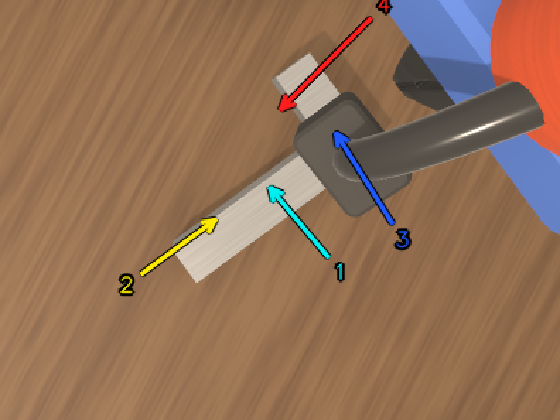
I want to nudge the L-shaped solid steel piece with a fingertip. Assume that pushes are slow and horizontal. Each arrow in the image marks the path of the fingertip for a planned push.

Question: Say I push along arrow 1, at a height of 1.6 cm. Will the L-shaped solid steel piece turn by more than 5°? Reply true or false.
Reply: true
